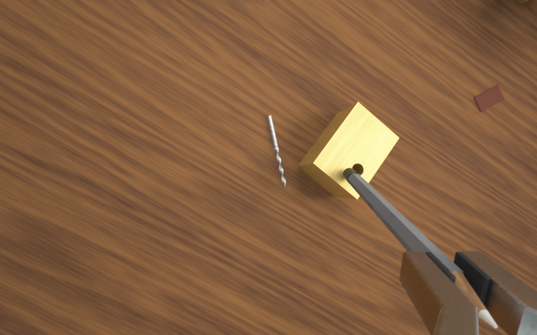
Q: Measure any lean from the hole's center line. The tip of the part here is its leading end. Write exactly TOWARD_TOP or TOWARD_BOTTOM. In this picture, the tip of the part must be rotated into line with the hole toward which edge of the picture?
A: TOWARD_BOTTOM
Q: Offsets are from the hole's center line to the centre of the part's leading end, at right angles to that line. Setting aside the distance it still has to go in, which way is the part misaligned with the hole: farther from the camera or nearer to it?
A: Nearer
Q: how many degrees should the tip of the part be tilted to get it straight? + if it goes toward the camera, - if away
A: +13.2°
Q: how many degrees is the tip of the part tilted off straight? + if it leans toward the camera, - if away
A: -13.2°
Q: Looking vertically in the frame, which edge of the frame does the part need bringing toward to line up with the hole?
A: The top edge
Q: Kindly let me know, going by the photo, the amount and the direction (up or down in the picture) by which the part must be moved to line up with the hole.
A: Up, 2.2 mm
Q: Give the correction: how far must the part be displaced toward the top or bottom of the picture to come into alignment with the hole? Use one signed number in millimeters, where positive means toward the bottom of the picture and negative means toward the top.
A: -2.2 mm
